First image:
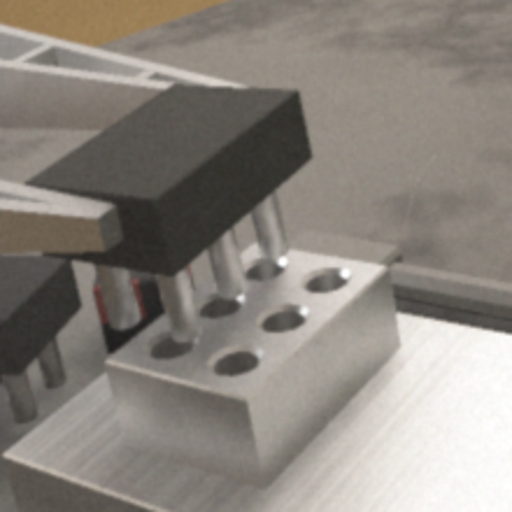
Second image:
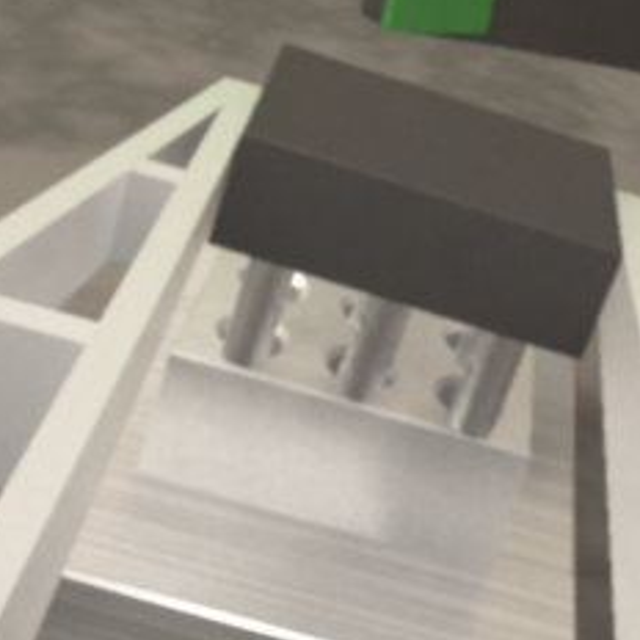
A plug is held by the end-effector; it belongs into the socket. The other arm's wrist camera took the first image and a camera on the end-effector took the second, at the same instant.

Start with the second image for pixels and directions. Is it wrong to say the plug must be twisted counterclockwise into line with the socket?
Yes

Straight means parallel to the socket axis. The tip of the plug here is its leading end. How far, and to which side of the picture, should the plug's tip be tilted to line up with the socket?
2° to the right

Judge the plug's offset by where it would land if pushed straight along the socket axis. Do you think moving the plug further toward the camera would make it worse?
Yes
